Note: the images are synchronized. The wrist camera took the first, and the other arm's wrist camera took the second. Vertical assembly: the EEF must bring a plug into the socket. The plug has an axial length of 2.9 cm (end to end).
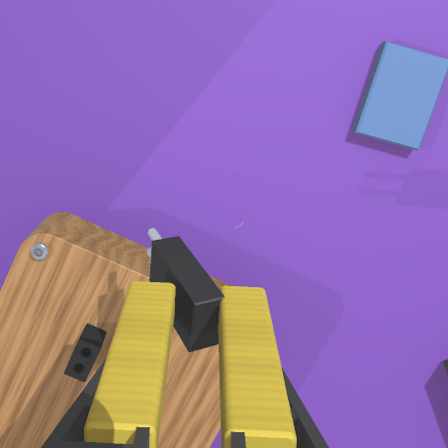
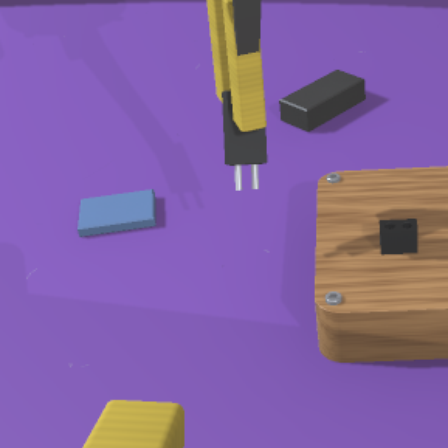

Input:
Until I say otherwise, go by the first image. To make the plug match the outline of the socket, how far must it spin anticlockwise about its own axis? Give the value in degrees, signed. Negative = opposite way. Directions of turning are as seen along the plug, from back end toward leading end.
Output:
-23
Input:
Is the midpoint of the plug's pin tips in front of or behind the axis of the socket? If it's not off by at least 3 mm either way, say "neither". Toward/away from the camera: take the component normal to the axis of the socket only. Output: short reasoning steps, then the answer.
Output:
The first image: leading end at (151, 241), socket at (82, 361)
The second image: leading end at (247, 189), socket at (398, 225)
Let g be the gap along the axis, d the offset away from the first image's camera, and s the offset to the right in the first image
s ≈ 6.4 mm
In the first image it looks -28.0 mm out along the axis: 0.57 g + 0.82 d - 0.03 s = -28.0
In the second image it looks 11.2 mm out along the axis: 0.81 g + 0.09 d + 0.58 s = 11.2
Solving: g = 14.1 mm, d = -43.7 mm
Final answer: in front
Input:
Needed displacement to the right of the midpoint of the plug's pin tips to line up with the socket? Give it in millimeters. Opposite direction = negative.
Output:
-6.4
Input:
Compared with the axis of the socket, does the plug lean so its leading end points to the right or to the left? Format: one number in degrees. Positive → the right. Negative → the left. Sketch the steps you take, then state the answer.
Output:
Leading end at (151, 241)
20 mm back along its center line: (187, 295)
If it were straight, that would be at (141, 280)
The difference has a component of 49.5 px to the right
At about 5.19 px/mm, that's 49.5 / 5.19 = 9.5 mm
Its back end leans asin(9.5 / 20) = 28° that way, so its leading end points to the left
Final answer: -28
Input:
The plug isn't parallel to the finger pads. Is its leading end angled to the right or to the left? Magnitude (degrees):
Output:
left, 27°
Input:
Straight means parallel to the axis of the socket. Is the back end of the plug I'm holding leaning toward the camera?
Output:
No.
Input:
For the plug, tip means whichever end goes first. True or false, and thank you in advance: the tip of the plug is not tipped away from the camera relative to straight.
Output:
True
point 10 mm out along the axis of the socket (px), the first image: (73, 384)
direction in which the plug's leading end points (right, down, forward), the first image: [-0.43, -0.38, 0.82]
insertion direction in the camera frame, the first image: [0.00, -0.19, 0.98]
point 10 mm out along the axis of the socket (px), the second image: (398, 197)
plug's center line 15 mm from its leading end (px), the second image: (245, 138)
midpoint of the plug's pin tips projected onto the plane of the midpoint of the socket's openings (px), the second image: (252, 228)
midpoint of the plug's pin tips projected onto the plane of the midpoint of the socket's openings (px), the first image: (156, 221)
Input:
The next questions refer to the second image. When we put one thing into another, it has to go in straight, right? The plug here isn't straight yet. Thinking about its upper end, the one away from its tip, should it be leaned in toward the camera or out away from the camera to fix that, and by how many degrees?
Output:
In toward the camera, 29 degrees.
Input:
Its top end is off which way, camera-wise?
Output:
Away from the camera.
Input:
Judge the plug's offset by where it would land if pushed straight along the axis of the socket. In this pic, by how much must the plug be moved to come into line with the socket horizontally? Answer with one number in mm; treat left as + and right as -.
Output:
-44.1 mm
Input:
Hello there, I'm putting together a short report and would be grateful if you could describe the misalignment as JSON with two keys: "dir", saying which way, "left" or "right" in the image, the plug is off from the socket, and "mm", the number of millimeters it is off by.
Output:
{"dir": "left", "mm": 44.1}
